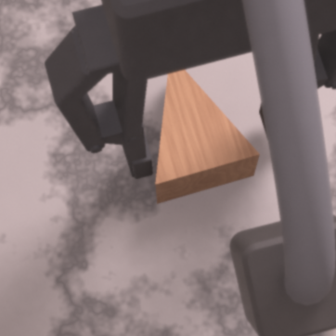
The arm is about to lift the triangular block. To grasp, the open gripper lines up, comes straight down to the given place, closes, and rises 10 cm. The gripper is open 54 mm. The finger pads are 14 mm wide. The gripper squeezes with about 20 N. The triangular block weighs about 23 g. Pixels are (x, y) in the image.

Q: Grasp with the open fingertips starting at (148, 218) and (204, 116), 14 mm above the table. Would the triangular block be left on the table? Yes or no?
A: Yes
